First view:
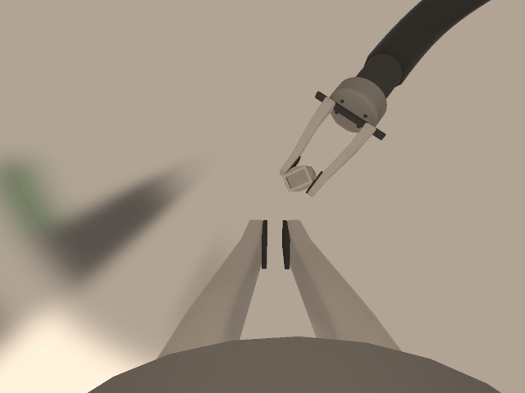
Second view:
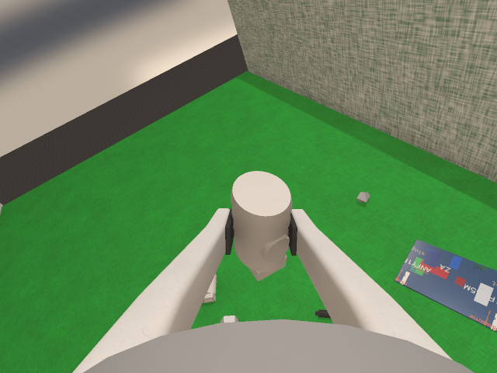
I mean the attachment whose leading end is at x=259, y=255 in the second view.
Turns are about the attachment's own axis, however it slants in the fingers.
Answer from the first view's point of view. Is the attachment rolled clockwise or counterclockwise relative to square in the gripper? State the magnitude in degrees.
31.9 deg clockwise
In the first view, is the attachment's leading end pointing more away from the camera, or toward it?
toward
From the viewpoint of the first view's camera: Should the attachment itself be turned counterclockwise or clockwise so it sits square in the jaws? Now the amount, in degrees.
31.9 deg counterclockwise
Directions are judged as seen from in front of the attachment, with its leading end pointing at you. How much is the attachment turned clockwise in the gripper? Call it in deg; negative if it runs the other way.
+31.9
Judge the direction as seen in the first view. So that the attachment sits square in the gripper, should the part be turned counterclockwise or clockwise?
counterclockwise
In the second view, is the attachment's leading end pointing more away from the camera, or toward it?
away
